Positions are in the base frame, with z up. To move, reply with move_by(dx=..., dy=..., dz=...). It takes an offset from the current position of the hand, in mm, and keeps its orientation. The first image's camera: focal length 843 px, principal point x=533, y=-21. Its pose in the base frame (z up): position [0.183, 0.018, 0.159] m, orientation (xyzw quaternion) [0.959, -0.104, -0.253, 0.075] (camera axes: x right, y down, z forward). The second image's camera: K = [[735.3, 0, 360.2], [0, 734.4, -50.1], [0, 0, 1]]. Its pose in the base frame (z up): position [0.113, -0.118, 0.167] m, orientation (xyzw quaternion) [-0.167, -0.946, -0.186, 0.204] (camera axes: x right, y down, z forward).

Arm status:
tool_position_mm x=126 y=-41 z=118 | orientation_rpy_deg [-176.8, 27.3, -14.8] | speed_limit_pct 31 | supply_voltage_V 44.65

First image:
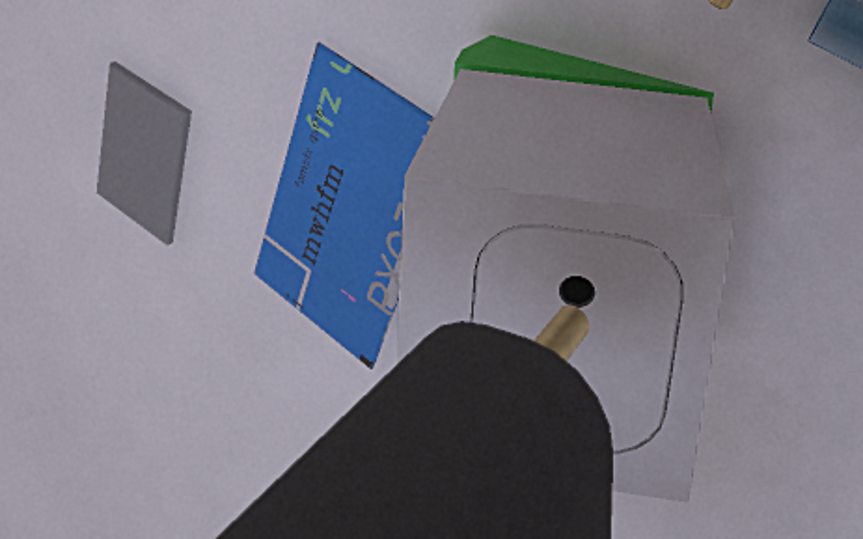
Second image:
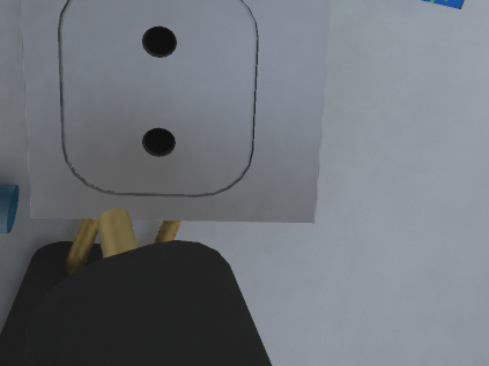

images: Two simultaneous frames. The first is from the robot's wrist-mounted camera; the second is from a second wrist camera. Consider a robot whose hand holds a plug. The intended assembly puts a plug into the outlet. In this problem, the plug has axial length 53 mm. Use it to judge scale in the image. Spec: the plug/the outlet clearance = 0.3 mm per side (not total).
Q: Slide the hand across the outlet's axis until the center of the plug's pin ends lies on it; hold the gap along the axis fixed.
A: move_by(dx=-6, dy=-13, dz=0)
